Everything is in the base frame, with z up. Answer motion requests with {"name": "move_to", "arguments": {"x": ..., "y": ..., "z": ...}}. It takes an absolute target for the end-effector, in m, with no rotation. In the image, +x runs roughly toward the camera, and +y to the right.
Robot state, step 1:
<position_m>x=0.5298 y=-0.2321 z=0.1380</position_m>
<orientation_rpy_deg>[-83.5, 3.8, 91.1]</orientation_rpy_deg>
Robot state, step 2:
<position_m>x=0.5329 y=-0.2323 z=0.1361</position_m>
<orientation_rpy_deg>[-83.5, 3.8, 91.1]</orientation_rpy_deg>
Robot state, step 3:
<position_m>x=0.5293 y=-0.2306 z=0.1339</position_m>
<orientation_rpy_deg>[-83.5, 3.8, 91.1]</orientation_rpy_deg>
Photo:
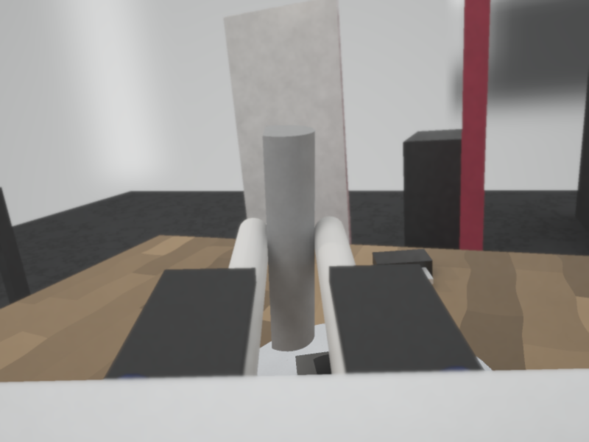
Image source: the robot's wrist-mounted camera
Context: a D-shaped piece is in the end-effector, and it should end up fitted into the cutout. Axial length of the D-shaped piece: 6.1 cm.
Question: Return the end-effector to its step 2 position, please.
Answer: {"name": "move_to", "arguments": {"x": 0.5329, "y": -0.2323, "z": 0.1361}}

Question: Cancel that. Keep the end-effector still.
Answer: {"name": "move_to", "arguments": {"x": 0.5293, "y": -0.2306, "z": 0.1339}}

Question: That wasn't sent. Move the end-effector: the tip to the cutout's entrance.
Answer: {"name": "move_to", "arguments": {"x": 0.5257, "y": -0.2180, "z": 0.1181}}
